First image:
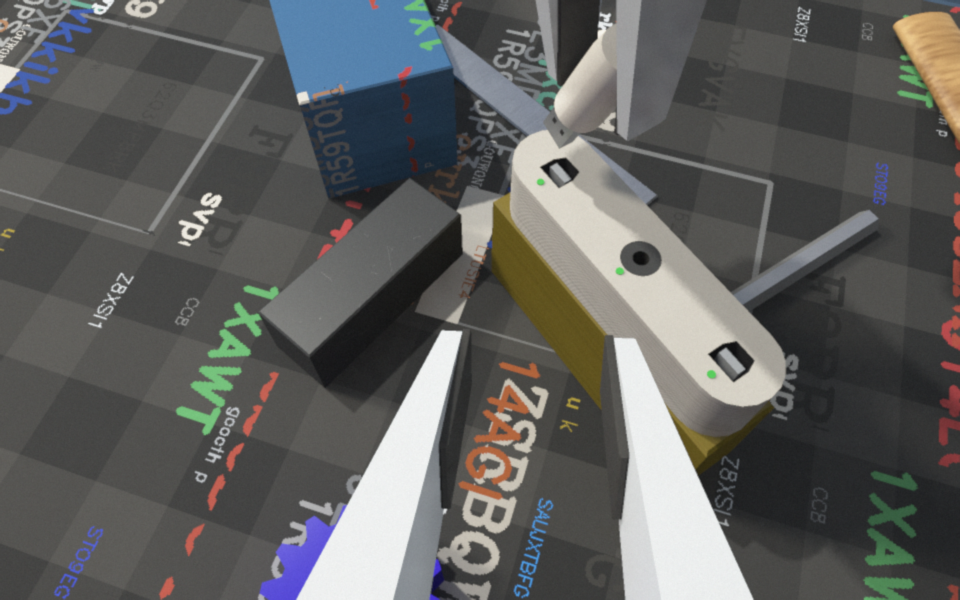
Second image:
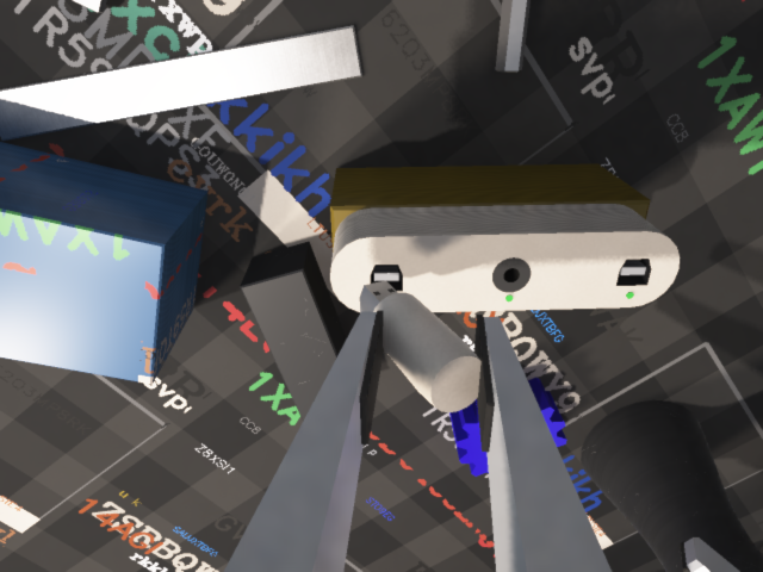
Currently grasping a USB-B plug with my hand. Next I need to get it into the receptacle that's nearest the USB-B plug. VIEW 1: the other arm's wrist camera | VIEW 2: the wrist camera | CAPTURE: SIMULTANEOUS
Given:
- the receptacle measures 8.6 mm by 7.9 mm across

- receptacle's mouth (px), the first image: (561, 171)
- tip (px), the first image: (562, 130)
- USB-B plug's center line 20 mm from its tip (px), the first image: (592, 93)
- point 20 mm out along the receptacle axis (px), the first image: (568, 118)
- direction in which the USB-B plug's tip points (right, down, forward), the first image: [-0.23, 0.20, 0.95]
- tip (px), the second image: (374, 296)
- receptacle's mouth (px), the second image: (386, 278)
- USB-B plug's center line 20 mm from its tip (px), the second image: (411, 334)
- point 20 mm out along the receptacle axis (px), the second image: (389, 317)
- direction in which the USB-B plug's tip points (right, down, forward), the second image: [-0.40, -0.39, 0.83]
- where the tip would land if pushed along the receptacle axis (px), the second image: (373, 273)
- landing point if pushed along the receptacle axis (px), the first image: (557, 160)
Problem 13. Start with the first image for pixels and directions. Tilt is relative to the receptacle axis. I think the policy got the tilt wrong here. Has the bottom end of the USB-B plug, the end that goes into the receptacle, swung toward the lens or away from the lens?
away
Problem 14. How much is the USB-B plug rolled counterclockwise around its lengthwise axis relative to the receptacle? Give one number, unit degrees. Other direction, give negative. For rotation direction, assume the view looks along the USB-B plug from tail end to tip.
-0.1
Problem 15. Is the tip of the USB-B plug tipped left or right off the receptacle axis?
left
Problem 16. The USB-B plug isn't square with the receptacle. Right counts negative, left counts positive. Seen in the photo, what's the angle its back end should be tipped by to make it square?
16.2°
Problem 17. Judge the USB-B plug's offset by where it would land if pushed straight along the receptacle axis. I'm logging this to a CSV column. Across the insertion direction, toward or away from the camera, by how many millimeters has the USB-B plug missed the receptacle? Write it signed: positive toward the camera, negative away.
-3.3
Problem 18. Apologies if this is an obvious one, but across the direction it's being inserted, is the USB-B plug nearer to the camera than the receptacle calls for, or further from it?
further
